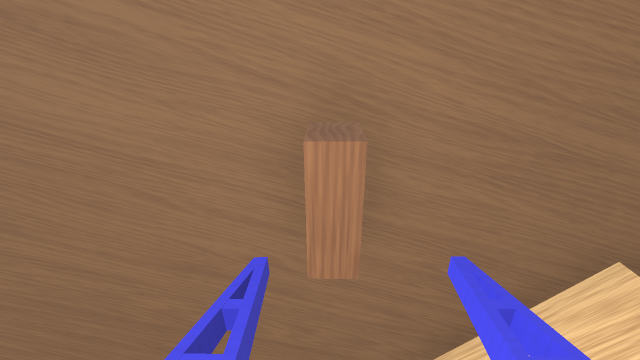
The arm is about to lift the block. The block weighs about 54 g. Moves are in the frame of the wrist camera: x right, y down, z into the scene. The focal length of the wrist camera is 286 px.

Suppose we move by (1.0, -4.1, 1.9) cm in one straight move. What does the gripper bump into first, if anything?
Nothing

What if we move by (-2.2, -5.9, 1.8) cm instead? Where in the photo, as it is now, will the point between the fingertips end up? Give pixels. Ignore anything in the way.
(302, 114)

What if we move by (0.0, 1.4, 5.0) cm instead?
(346, 263)
